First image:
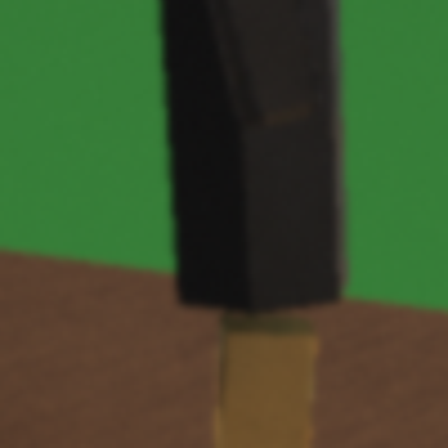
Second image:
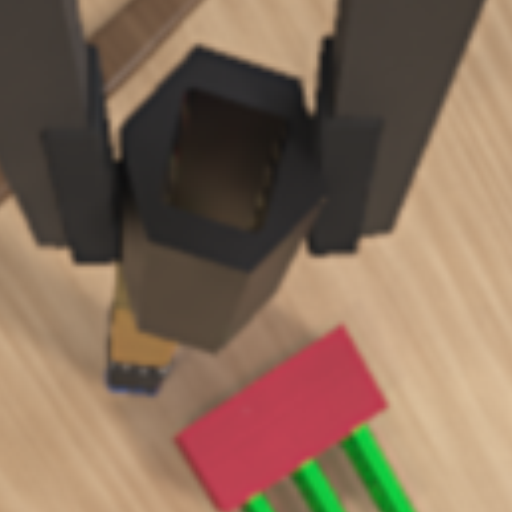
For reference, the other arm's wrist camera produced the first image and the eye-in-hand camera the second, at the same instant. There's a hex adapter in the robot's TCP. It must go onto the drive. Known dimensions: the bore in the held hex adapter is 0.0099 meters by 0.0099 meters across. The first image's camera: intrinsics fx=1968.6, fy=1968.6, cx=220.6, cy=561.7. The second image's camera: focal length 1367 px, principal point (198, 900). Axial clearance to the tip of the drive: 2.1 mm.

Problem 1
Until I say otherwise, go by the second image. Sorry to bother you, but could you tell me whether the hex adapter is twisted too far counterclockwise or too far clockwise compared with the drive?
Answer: Clockwise
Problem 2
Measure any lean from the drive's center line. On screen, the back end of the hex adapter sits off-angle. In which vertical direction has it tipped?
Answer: Up
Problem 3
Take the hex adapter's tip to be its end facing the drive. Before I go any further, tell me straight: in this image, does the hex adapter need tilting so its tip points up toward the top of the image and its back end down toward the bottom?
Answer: Yes
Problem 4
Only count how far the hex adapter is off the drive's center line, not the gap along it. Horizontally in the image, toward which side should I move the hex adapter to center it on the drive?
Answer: The left.
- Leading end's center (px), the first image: (264, 296)
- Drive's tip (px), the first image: (266, 325)
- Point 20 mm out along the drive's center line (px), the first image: (275, 126)
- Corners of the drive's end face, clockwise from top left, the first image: (219, 314), (310, 317), (316, 336), (221, 333)
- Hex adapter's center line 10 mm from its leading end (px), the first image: (259, 199)
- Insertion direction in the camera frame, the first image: [-0.04, 0.95, 0.32]
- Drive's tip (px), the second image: (156, 270)
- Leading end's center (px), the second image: (195, 270)
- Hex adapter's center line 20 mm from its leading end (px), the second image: (208, 220)
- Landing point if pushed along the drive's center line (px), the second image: (194, 273)
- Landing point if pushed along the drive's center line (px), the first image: (263, 316)
